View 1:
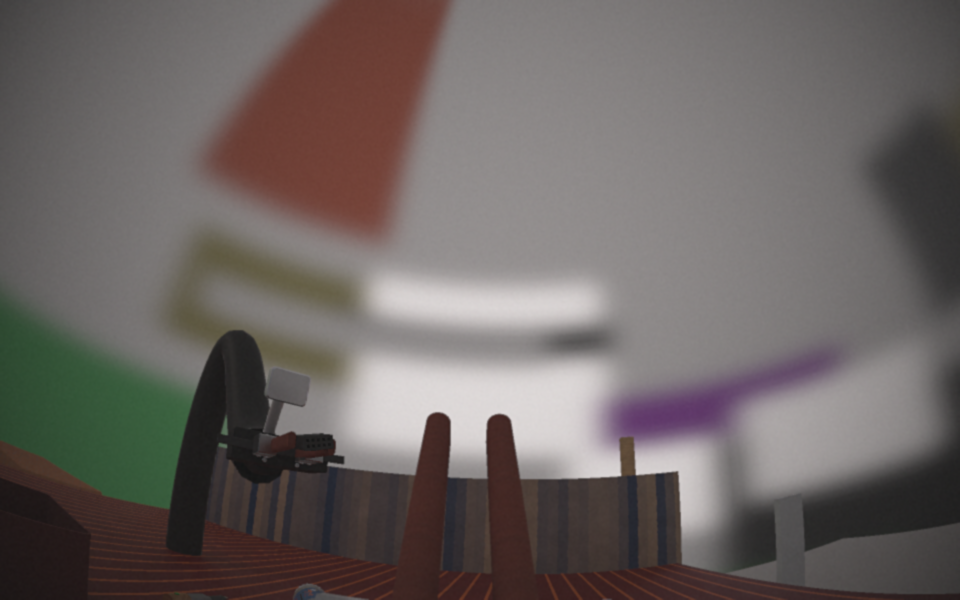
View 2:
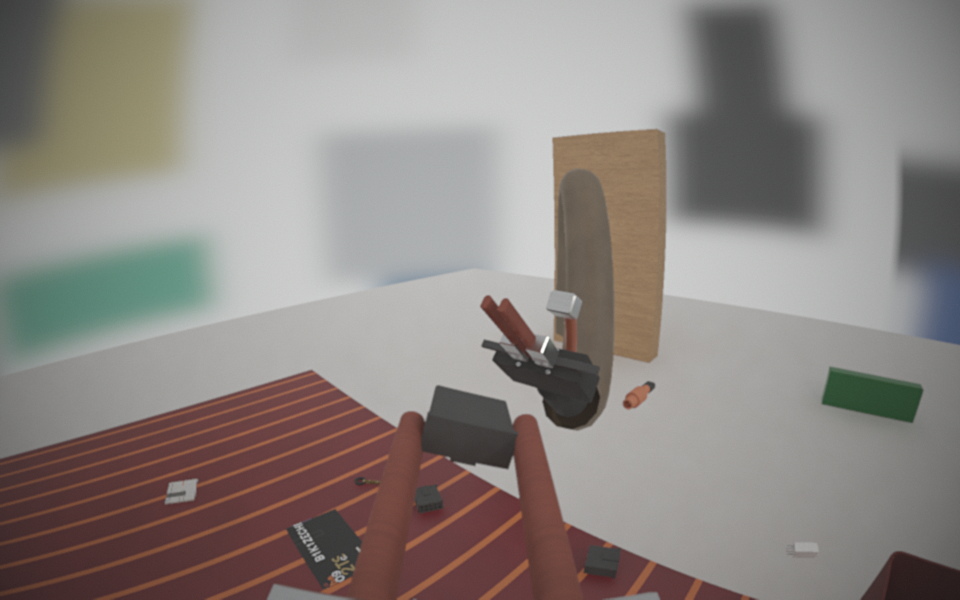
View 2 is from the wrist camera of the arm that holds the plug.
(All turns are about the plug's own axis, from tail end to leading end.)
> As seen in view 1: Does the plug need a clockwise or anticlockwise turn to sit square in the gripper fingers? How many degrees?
clockwise, 13°
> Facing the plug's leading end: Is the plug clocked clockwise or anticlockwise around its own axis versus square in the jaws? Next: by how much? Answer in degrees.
anticlockwise, 13°
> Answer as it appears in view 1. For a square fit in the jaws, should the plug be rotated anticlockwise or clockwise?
clockwise
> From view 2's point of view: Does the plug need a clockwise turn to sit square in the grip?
no
